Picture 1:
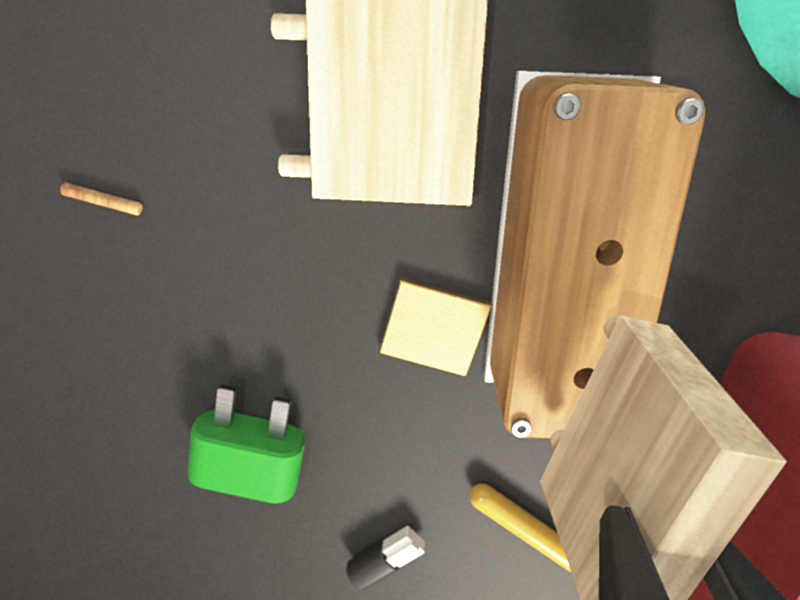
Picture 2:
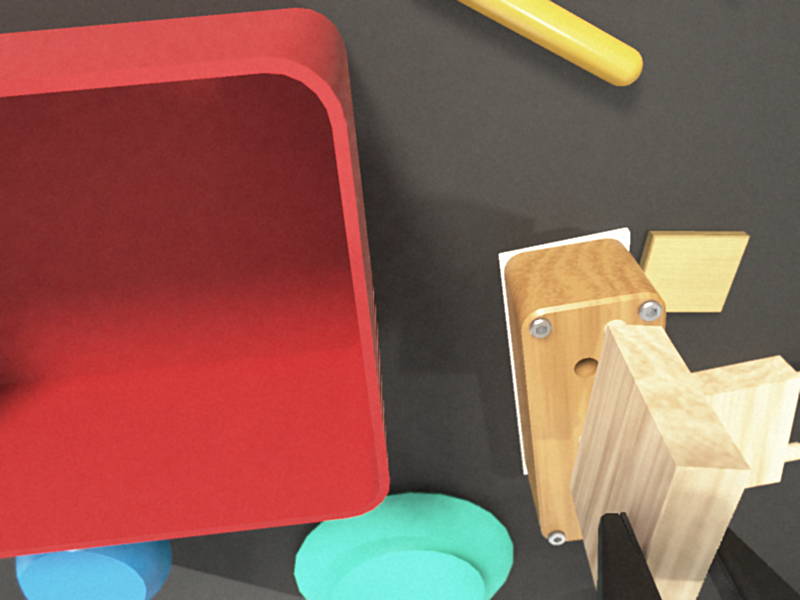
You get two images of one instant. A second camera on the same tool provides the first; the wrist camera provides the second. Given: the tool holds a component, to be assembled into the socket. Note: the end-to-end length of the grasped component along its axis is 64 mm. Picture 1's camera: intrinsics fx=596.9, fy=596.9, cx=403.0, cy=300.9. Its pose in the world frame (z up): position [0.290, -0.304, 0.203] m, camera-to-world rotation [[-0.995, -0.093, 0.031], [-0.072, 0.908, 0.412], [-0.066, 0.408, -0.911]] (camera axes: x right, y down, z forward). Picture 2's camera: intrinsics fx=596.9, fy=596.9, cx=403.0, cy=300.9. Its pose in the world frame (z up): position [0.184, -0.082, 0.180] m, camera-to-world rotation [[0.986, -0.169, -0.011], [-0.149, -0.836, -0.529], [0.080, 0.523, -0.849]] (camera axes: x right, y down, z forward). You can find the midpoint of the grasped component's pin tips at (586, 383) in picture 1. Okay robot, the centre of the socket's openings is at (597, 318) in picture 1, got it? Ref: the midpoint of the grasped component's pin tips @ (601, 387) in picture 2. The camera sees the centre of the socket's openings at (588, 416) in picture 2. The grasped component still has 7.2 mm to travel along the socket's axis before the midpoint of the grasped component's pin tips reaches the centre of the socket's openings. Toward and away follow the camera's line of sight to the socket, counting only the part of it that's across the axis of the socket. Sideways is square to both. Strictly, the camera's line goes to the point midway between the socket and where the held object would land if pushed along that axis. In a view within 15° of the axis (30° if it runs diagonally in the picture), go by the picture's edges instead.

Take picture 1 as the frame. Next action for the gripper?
Tilt the component's tail end 4° closer to the camera, pivoting on its leading end. Twist it 12° counterclockwise, as seen from its tail end. Shift the component 12.7 mm right and 13.9 mm closer to the camera. Then slide it straight in.
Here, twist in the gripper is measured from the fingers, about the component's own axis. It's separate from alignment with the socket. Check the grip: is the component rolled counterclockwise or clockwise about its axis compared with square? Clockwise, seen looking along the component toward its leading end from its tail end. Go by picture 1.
clockwise
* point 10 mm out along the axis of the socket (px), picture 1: (607, 333)
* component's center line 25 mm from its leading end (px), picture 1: (615, 438)
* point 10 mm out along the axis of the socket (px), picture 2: (596, 438)
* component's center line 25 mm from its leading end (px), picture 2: (623, 444)
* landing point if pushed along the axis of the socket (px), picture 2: (594, 372)
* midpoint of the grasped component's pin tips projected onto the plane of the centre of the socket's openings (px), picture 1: (579, 371)
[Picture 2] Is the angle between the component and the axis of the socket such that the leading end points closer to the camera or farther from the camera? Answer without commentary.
farther
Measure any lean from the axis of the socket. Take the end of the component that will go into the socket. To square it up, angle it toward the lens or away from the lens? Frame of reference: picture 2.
Toward the lens
